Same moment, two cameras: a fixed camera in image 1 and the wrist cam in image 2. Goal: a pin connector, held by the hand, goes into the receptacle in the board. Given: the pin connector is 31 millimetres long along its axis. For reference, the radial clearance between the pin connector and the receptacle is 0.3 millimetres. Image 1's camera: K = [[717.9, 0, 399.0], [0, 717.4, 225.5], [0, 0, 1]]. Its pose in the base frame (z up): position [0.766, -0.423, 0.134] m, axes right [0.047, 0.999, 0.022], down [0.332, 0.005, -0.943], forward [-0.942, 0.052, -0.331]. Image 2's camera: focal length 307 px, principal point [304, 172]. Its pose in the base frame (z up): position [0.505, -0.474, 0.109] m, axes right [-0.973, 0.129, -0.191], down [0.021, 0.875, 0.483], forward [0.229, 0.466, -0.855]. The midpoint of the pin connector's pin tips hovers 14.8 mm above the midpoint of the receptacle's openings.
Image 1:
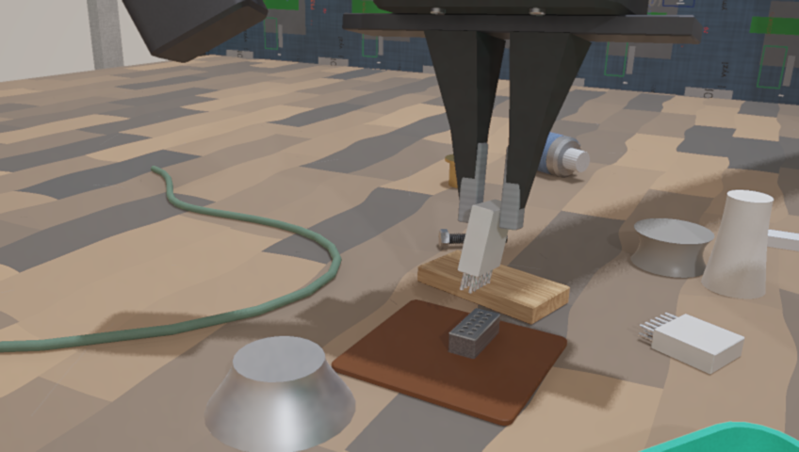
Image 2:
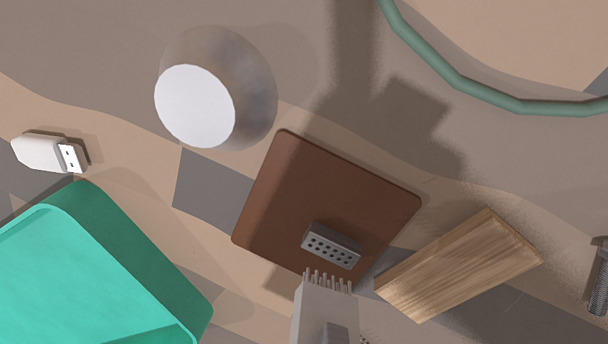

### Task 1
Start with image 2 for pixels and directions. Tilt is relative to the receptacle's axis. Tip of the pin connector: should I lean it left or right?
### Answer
Right.
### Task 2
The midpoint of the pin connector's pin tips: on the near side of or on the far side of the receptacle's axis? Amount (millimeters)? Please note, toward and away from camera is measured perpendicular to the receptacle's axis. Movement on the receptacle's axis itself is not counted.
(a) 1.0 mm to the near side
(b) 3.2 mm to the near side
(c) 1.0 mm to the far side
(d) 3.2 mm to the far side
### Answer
a
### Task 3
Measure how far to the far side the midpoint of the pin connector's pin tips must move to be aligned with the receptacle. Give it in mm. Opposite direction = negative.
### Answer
+1.0
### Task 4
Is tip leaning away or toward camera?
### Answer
toward
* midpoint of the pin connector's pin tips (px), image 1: [475, 286]
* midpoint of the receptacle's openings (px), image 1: [475, 322]
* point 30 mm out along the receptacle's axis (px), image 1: [480, 248]
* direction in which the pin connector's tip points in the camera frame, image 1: [-0.19, 0.95, 0.24]
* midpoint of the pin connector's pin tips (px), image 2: [327, 277]
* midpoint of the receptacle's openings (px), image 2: [330, 251]
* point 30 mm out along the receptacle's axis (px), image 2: [319, 312]
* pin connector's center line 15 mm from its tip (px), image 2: [325, 315]
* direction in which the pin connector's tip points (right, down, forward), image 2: [0.09, -0.63, 0.77]
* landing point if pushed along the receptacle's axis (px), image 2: [331, 250]
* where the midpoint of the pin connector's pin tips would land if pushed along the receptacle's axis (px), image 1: [472, 322]
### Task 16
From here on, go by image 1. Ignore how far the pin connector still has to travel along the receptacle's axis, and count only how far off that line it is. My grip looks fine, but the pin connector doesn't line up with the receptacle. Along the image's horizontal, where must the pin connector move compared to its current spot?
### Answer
To the right of it.
